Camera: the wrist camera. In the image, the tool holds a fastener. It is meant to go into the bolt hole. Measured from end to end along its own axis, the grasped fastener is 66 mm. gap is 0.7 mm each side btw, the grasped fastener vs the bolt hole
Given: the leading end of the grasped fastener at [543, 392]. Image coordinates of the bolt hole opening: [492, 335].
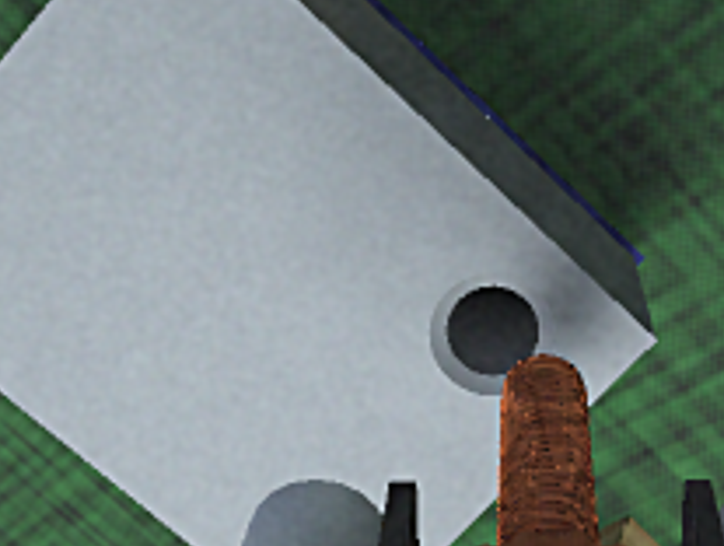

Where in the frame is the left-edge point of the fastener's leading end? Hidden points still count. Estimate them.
[502, 391]

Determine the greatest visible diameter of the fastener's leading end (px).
83 px

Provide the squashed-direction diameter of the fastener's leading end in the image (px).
77 px

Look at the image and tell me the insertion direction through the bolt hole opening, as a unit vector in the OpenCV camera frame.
[-0.04, -0.37, 0.93]

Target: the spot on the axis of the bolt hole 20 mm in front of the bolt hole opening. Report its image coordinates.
[489, 386]

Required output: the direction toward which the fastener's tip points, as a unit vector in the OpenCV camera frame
[-0.03, -0.44, 0.90]

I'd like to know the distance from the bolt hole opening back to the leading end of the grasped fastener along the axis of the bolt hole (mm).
12.2 mm

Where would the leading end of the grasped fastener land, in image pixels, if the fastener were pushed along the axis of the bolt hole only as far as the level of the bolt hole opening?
[542, 361]

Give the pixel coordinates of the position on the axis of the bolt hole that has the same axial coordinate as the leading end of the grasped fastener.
[491, 365]

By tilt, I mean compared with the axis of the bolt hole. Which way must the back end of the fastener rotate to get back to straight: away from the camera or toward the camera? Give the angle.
Toward the camera, 4.3°

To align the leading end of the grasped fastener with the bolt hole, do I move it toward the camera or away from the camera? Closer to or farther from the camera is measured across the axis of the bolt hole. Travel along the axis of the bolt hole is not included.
toward

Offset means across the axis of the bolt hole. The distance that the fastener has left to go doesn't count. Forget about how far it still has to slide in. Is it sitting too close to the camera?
No

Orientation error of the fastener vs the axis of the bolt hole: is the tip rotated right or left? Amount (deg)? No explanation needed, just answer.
right, 0.1 degrees
